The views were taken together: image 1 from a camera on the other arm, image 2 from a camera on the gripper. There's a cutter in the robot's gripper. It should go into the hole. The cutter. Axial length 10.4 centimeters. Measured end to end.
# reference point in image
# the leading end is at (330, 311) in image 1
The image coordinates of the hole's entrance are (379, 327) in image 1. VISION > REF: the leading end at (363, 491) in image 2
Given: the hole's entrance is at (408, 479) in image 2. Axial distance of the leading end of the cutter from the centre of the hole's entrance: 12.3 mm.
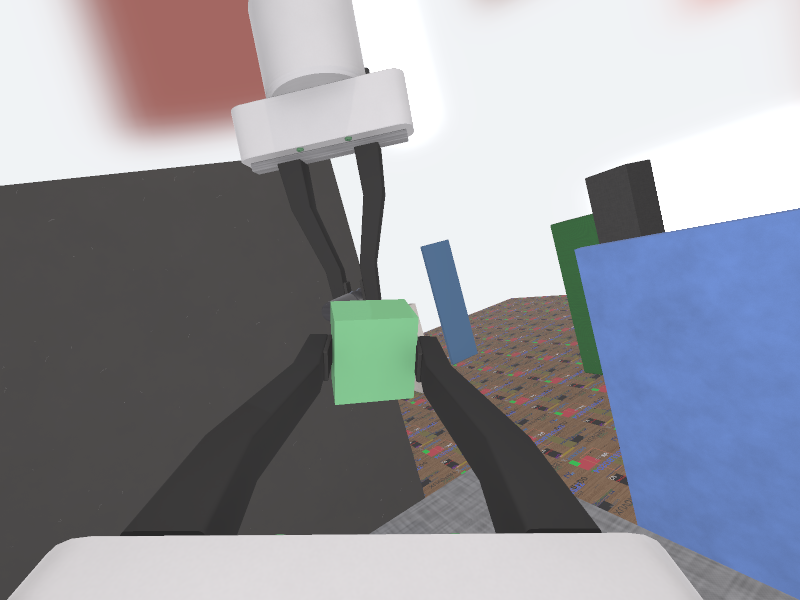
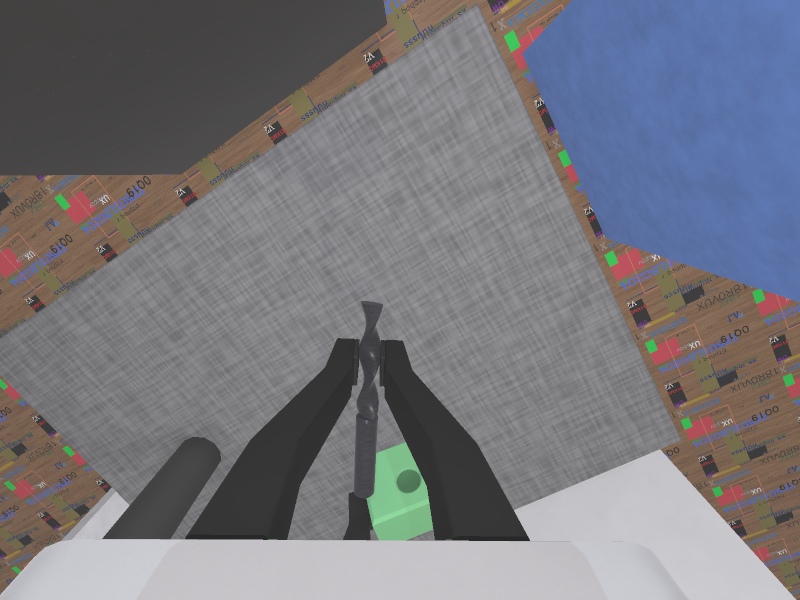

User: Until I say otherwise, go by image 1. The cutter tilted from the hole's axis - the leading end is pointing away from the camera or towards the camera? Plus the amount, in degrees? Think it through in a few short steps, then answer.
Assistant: Leading end at (330, 311)
50 mm back along its center line: (350, 301)
If it were straight, that would be at (326, 285)
The difference has a component of 20.6 px away from the camera
At about 1.45 px/mm, that's 20.6 / 1.45 = 14.2 mm
Its rear end leans asin(14.2 / 50) = 16° that way, so its leading end points towards the camera
=> 16 deg towards

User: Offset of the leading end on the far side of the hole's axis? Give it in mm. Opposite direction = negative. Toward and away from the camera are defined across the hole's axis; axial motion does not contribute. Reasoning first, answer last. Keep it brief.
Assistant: Image 1: leading end at (330, 311), hole at (379, 327)
Image 2: leading end at (363, 491), hole at (408, 479)
Let g be the gap along the axis, d the offset away from image 1's camera, and s the offset to the right in image 1
s ≈ -21.5 mm
In image 1 it looks 18.6 mm out along the axis: 0.42 g - 0.9 d - 0.12 s = 18.6
In image 2 it looks 1.7 mm out along the axis: 0.54 g + 0.81 d - 0.23 s = 1.7
Solving: g = 12.2 mm, d = -12.1 mm
=> -12.1

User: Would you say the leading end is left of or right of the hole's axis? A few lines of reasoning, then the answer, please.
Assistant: Leading end at (330, 311), hole at (379, 327)
Gap along the axis ≈ 12.3 mm
Pushed straight in, it lands at (332, 320)
Its miss has a component of 42.3 px left
Scale that way ≈ 1.97 px/mm
Offset = 42.3 / 1.97 = 21.5 mm
=> left

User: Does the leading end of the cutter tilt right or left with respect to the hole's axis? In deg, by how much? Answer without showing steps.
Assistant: 13 deg left
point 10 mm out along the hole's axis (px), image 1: (376, 320)
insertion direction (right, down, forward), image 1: [0.22, 0.30, -0.93]
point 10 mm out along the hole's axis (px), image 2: (405, 469)
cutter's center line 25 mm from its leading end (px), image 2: (365, 452)
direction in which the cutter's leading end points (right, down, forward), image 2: [-0.06, 0.95, 0.29]
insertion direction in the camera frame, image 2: [0.19, 0.82, 0.54]
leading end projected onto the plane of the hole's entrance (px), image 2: (369, 504)
